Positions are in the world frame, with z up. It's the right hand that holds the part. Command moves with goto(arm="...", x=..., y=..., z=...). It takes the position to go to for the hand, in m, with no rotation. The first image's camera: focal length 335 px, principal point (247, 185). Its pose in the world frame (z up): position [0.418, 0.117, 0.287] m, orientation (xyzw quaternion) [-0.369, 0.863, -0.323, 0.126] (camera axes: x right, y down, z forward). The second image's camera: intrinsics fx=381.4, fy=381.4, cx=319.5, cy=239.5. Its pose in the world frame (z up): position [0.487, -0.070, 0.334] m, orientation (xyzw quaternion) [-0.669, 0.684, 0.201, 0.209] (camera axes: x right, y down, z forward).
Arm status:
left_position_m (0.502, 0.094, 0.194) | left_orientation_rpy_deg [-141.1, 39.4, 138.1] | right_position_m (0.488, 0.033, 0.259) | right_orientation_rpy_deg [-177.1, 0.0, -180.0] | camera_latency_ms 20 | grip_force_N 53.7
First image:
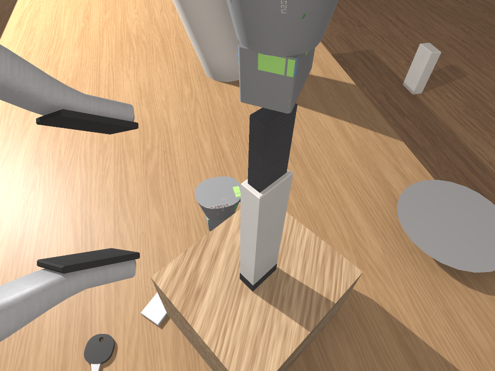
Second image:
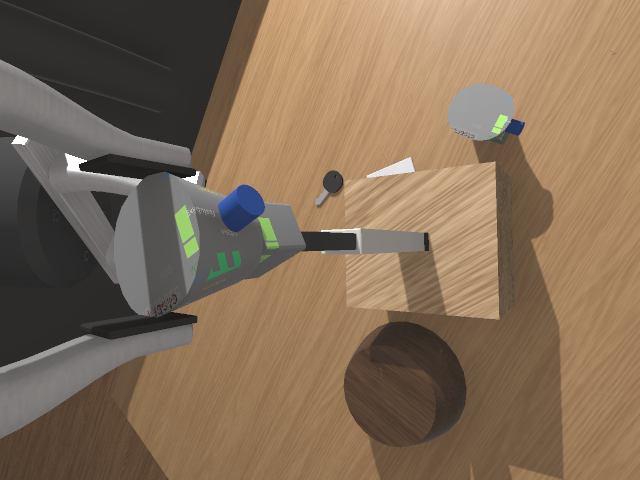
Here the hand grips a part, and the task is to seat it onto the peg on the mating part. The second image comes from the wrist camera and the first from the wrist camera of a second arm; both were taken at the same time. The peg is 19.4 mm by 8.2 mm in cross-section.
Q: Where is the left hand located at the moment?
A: (0.502, 0.094, 0.194)

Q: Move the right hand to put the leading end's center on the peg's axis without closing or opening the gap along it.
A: goto(arm="right", x=0.488, y=0.033, z=0.259)

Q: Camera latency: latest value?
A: 20 ms
